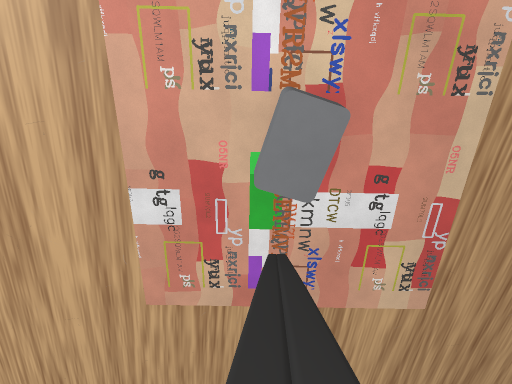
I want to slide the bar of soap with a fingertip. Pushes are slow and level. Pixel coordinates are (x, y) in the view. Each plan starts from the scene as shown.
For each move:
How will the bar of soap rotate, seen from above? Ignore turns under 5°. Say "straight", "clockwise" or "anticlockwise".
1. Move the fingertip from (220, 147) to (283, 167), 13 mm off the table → anticlockwise
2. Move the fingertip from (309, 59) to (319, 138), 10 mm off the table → clockwise
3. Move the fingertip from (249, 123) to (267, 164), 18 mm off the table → anticlockwise
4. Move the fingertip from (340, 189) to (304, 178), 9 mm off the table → clockwise
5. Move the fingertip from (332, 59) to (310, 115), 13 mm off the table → straight
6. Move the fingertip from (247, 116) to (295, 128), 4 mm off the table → clockwise
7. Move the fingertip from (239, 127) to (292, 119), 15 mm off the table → clockwise
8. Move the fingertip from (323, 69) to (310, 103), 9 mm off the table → straight
